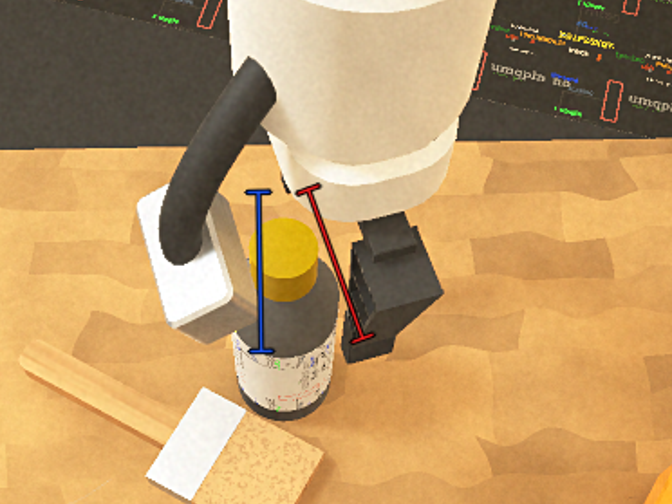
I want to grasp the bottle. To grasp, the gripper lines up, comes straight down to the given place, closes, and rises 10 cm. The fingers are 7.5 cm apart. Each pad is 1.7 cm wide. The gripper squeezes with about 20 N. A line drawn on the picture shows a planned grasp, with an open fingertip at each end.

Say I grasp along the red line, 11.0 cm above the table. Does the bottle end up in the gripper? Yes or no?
No
